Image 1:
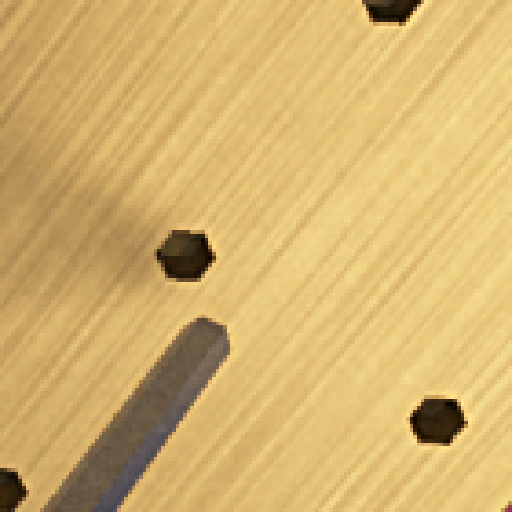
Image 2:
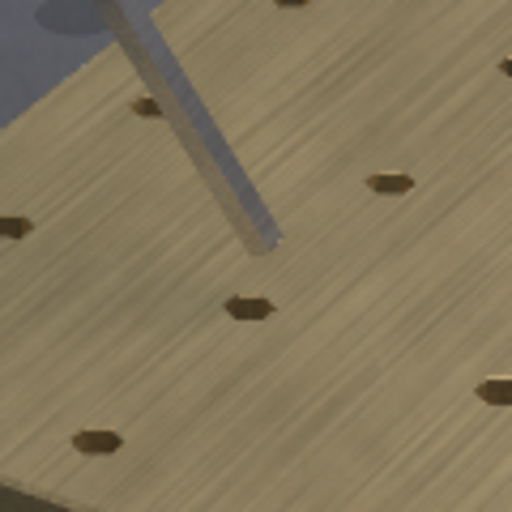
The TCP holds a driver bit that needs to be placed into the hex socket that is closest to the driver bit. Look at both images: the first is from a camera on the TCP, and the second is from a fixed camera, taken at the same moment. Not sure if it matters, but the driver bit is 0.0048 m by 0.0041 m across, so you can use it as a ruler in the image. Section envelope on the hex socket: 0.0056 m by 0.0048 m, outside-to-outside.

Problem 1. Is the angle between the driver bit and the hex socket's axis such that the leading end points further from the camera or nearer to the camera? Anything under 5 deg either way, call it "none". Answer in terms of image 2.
further

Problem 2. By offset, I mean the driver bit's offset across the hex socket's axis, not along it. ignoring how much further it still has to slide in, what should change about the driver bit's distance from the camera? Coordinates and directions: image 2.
make it farther

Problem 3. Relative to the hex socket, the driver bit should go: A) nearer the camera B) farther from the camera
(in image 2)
B

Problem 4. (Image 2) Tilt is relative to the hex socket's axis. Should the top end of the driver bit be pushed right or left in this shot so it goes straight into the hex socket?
Right.

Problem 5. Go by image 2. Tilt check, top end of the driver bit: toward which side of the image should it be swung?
Right

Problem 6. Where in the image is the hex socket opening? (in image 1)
[185, 256]

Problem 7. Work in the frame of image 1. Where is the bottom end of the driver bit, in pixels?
[208, 337]

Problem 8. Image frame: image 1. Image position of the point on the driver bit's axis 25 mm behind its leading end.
[95, 489]

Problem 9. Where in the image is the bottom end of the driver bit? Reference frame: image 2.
[265, 243]

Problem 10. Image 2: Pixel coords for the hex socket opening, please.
[249, 306]

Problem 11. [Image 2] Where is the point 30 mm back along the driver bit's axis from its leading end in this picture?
[140, 39]

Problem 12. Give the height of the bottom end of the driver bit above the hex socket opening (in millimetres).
10.0 mm

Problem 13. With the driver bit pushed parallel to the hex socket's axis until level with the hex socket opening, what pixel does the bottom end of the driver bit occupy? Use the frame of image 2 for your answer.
[261, 324]

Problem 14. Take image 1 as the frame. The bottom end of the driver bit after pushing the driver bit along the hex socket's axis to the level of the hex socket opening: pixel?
[195, 291]
